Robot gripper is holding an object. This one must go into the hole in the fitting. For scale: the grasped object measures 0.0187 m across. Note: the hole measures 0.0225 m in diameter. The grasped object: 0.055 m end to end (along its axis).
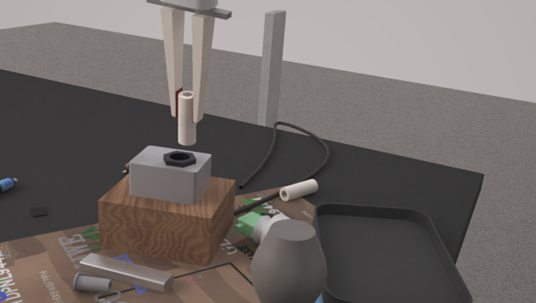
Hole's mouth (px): (179, 156)
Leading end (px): (187, 141)
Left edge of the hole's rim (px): (169, 156)
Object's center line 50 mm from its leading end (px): (187, 99)
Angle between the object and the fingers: 0.7 deg
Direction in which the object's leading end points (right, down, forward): [-0.08, 0.86, 0.50]
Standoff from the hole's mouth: 19 mm
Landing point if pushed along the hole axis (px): (186, 158)
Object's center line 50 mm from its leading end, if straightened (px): (188, 96)
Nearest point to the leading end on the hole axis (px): (180, 139)
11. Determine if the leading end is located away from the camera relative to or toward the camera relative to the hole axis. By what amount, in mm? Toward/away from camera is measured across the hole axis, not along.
Unclear from this view: somewhere between 14 mm toward and 1 mm toward. A closer look or another angle would help.
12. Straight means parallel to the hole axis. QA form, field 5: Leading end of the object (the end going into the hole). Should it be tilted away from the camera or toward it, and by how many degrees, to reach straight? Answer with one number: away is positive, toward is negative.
-9.9°
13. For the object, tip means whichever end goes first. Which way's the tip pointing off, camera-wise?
Away from the camera.
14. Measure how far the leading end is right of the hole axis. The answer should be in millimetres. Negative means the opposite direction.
7
